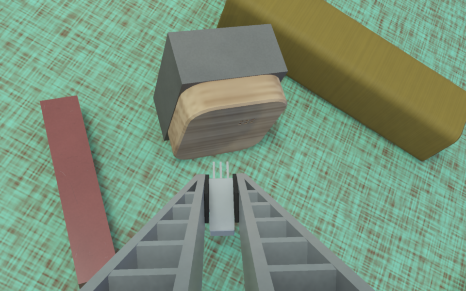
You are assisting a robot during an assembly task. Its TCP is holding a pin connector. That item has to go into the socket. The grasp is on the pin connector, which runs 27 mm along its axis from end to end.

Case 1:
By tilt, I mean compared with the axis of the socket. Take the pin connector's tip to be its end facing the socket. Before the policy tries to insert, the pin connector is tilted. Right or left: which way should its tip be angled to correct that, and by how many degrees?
Left, 12.9 degrees
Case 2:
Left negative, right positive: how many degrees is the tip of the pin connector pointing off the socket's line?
12.9°
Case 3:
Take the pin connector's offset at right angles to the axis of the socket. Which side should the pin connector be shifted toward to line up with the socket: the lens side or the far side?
the far side
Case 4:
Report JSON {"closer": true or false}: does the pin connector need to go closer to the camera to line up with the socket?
{"closer": false}
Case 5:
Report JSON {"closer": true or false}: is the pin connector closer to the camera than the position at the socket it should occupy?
{"closer": true}
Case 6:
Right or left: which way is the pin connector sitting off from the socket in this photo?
left
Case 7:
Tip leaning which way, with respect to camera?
Away from the camera.
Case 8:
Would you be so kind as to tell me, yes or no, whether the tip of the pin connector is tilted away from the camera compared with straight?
Yes
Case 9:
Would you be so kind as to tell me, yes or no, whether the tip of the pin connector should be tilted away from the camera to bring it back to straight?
No
